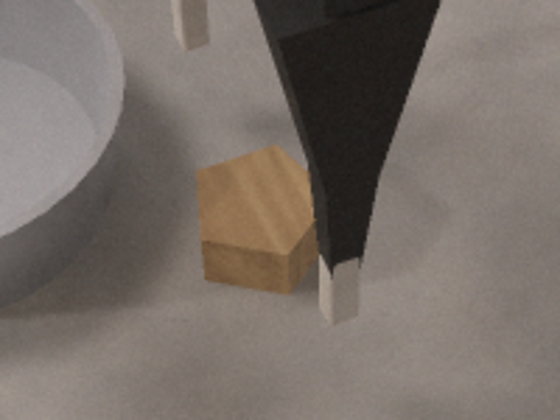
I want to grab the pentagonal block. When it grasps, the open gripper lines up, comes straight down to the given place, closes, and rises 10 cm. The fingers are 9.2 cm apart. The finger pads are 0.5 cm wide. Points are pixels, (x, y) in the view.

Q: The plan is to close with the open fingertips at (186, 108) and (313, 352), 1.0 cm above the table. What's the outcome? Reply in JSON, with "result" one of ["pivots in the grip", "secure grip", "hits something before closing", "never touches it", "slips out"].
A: {"result": "secure grip"}
